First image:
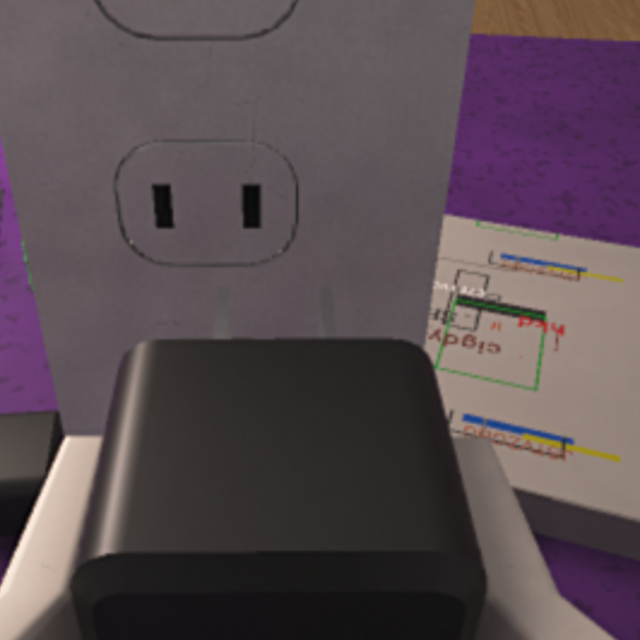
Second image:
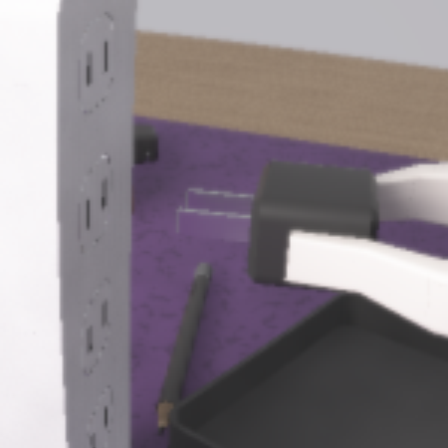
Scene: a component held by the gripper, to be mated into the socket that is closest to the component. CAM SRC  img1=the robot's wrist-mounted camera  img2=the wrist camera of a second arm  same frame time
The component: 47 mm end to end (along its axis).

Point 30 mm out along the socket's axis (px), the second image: (219, 218)
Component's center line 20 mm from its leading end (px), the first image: (276, 417)
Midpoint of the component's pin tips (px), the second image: (181, 210)
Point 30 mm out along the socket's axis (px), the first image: (190, 339)
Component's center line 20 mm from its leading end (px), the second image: (262, 219)
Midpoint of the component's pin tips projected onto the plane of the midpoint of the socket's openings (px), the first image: (274, 227)
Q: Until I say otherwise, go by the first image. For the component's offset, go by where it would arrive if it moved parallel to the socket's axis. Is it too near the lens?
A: No
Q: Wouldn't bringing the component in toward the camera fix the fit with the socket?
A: Yes
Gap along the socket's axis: 19.2 mm
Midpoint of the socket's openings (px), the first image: (207, 206)
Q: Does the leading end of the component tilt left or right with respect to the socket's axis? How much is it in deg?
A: 0.2° left
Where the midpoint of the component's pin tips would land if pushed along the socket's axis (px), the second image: (107, 201)
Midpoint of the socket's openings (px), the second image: (96, 203)
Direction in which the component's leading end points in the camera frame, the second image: [-0.99, -0.09, 0.12]
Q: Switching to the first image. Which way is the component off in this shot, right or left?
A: It's off to the right.
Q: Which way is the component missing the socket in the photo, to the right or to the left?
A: It's missing it to the right.
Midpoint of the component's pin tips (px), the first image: (274, 306)
